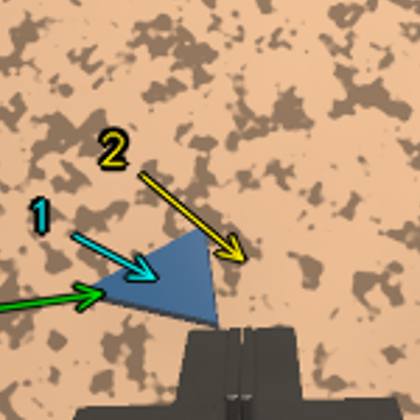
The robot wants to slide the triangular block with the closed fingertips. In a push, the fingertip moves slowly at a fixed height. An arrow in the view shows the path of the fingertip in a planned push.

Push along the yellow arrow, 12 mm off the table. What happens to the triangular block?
It slides, and turns clockwise by about 55° (seen from above).
